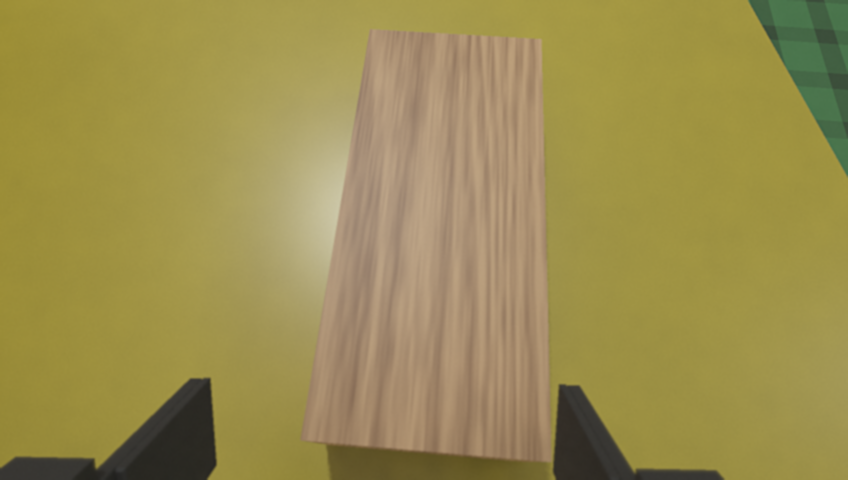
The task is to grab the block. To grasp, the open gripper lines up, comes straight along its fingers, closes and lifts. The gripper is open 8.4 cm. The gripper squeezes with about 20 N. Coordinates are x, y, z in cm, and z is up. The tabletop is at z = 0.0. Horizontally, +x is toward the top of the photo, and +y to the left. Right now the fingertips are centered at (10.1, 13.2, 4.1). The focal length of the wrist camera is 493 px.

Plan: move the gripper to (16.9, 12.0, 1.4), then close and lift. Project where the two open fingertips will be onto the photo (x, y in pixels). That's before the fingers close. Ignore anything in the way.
(313, 224) and (552, 227)

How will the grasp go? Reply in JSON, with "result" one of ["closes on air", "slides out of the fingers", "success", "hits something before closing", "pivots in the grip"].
{"result": "success"}
